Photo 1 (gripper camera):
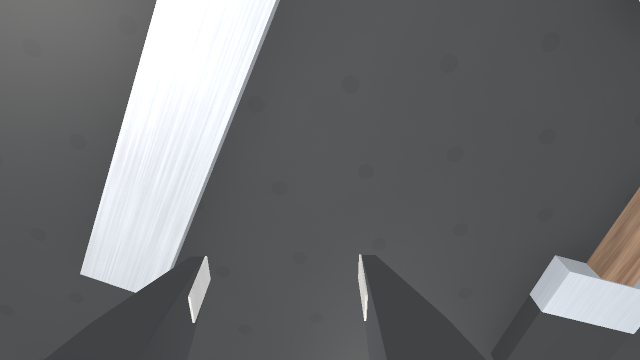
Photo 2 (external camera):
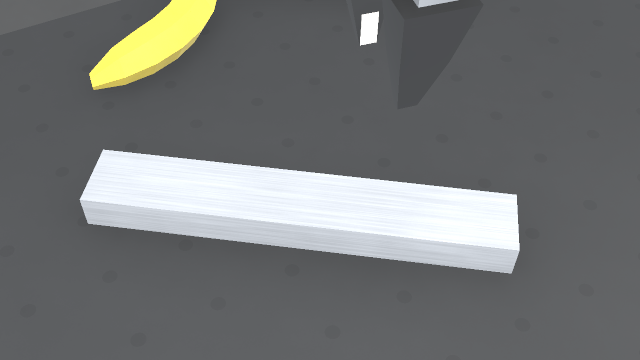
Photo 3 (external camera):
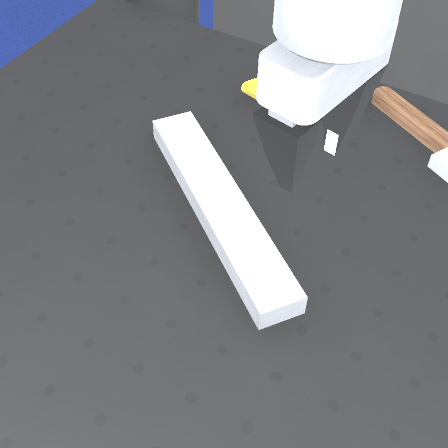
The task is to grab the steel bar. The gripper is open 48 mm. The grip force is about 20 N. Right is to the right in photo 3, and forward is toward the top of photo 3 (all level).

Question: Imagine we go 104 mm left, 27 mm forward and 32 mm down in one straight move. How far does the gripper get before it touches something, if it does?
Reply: All the way
